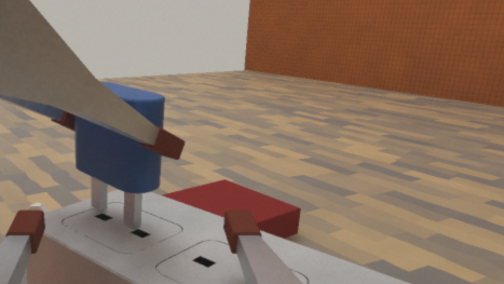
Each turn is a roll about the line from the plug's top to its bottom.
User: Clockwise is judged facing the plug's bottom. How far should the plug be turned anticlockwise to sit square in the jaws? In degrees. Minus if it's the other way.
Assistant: -3.4
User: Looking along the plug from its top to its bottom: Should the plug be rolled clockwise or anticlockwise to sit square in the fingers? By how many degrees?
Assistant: Anticlockwise, 3.4 degrees
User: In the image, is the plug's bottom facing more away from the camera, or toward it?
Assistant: Away
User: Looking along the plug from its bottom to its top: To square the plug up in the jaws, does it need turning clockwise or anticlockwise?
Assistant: Clockwise
